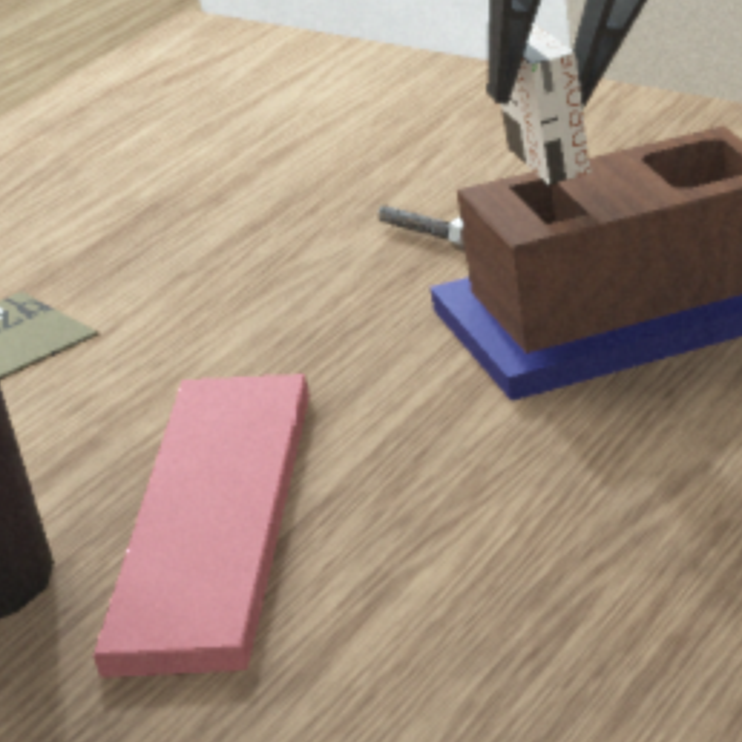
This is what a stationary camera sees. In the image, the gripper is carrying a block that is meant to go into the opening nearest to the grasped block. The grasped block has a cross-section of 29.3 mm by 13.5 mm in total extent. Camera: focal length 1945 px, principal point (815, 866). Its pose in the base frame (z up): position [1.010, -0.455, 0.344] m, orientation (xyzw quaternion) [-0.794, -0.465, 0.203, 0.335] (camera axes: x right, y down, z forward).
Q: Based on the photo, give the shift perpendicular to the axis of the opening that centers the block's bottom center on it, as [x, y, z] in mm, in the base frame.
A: [0.0, -1.6, 0.0]

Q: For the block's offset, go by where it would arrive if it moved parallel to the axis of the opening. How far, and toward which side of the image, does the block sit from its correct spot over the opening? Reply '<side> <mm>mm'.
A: right 1mm

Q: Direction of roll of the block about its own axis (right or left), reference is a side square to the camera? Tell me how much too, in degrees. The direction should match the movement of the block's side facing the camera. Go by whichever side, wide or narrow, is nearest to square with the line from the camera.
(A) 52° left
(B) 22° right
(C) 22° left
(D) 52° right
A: B

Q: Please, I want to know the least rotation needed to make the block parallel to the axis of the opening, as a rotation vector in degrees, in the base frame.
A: [-2, 0, 0]

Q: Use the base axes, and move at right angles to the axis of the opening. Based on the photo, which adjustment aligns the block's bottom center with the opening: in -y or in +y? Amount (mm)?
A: 2 mm -y

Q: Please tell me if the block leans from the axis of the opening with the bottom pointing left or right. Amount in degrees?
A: 2° right
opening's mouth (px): (548, 200)
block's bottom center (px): (549, 161)
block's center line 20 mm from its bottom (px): (539, 95)
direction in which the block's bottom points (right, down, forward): [0.05, 0.71, 0.70]
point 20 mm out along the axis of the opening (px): (541, 135)
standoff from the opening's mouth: 12 mm
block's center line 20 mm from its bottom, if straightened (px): (541, 95)
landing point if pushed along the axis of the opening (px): (553, 199)
